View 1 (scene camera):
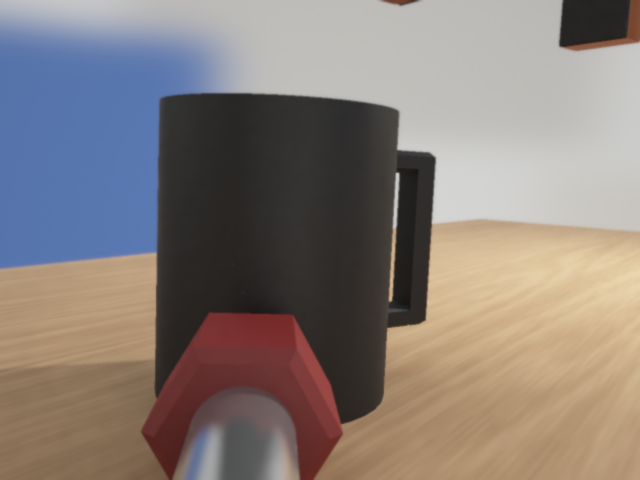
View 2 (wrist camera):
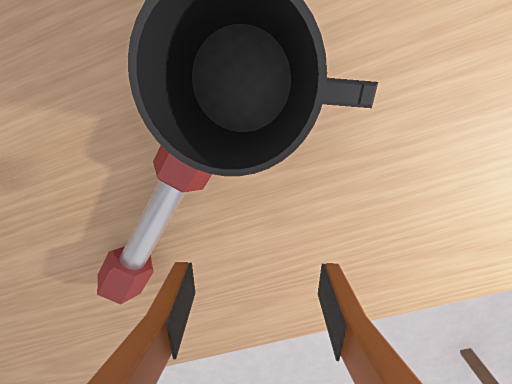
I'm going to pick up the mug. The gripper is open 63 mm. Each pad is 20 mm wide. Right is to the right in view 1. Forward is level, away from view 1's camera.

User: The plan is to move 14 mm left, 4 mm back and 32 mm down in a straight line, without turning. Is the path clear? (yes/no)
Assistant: yes
